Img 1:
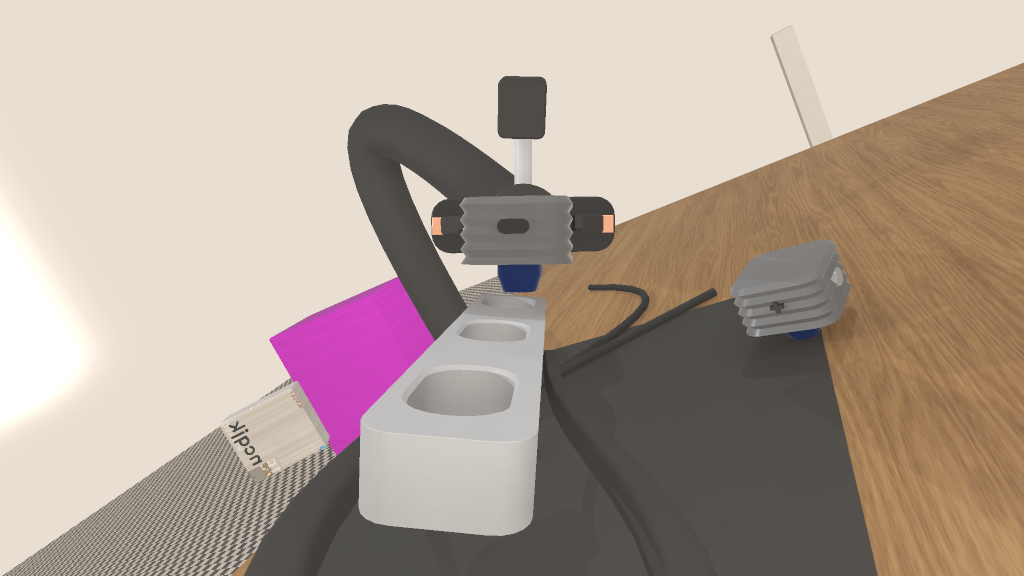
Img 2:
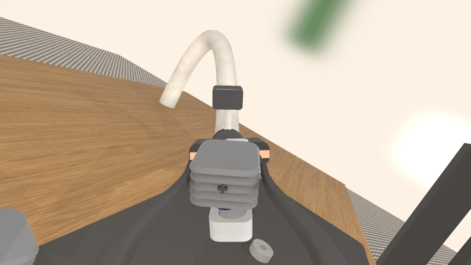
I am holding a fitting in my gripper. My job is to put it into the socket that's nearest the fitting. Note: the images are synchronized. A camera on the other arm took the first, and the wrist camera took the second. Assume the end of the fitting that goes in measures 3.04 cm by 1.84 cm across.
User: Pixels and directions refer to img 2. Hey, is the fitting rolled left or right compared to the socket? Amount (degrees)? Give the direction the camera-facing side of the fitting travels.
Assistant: 2° left
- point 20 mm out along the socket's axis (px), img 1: (511, 255)
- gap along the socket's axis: 5.3 mm
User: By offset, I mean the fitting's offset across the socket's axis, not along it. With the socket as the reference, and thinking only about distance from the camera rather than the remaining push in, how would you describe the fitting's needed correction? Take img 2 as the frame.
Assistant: Further from the camera
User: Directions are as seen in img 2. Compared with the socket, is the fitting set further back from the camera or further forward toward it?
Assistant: Further forward
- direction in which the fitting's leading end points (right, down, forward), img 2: [-0.04, 0.95, 0.32]
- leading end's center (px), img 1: (520, 289)
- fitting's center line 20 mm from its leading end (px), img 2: (226, 176)
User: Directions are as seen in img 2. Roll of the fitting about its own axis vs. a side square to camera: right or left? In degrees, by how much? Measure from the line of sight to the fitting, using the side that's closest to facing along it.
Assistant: 5° left
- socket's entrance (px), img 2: (232, 204)
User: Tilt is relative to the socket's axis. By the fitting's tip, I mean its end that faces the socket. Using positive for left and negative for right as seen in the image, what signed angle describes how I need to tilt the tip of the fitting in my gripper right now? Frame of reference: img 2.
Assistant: -4°
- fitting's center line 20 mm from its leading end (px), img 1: (520, 243)
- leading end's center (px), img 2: (225, 200)
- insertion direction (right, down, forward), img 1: [-0.06, 0.99, 0.12]
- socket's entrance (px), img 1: (509, 301)
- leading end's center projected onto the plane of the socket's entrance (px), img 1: (520, 301)
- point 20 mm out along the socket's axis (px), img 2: (231, 181)
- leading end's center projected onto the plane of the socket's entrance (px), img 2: (226, 206)
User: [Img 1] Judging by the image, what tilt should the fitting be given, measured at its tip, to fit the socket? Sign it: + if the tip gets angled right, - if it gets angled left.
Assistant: -4°
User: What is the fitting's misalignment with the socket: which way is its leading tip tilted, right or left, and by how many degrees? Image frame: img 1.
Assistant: Right, 4 degrees
